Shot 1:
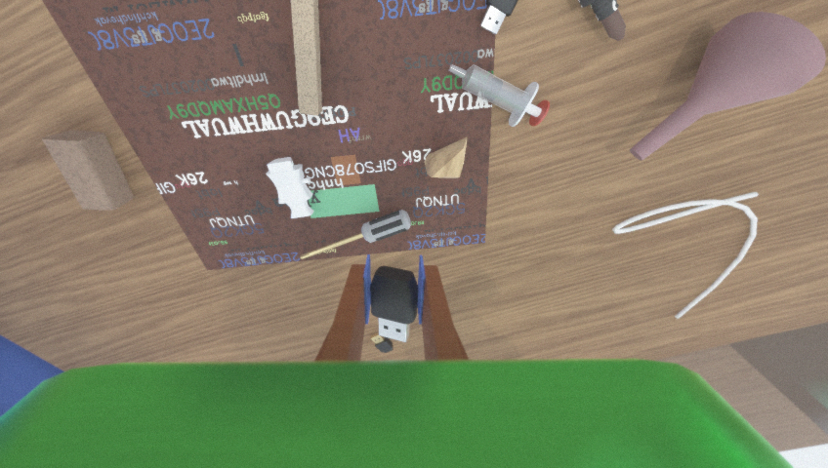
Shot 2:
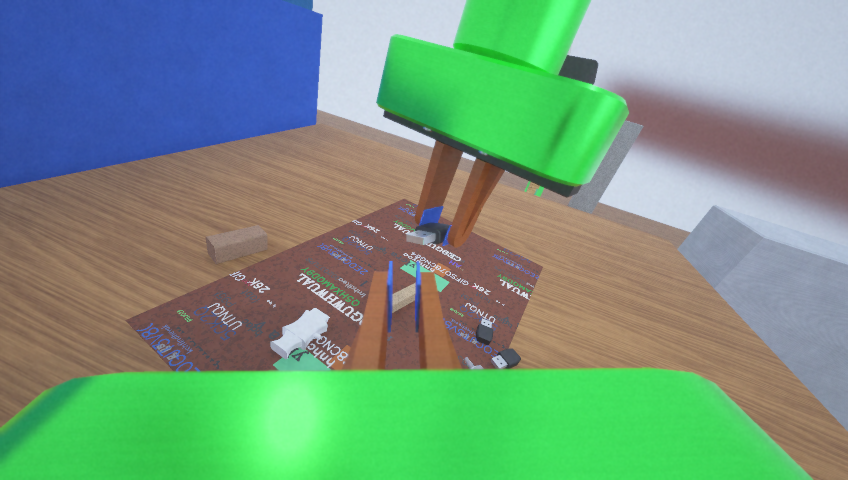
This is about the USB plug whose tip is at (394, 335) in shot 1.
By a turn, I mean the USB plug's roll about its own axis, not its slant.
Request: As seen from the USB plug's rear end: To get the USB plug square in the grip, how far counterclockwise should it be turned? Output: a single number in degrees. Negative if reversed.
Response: 19
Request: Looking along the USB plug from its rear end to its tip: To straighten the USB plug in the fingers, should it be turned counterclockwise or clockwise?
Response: counterclockwise
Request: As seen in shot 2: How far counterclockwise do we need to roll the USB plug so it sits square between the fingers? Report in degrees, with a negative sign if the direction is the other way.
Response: -19
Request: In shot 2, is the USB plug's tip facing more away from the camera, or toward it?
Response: toward
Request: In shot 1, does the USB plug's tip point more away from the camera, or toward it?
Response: away
